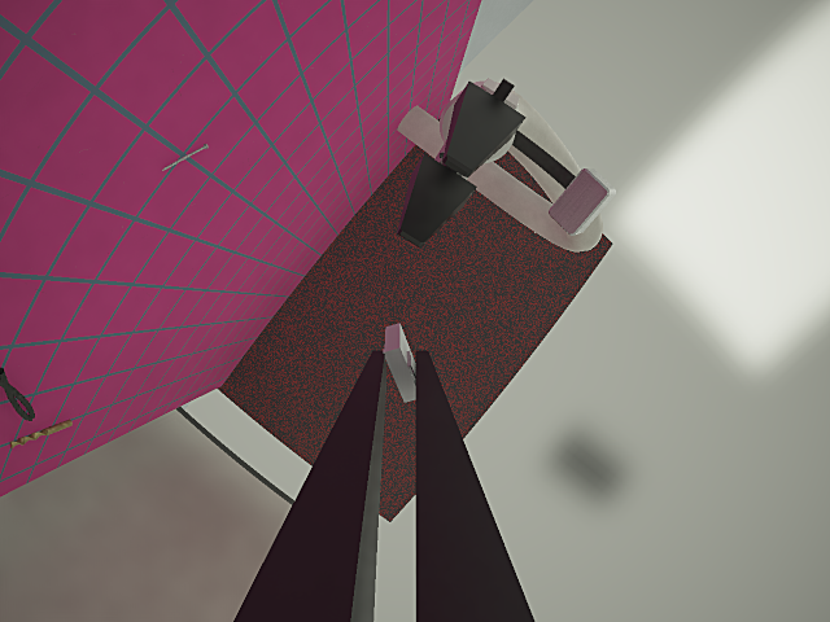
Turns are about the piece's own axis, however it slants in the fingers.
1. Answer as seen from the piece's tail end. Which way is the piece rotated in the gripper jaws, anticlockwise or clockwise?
Anticlockwise

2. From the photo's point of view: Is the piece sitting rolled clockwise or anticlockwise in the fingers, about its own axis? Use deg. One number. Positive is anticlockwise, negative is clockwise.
18

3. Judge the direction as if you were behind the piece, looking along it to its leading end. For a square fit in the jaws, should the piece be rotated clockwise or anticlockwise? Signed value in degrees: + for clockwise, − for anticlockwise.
18

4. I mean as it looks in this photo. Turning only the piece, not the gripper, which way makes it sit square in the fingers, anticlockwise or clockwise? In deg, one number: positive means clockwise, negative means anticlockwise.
18
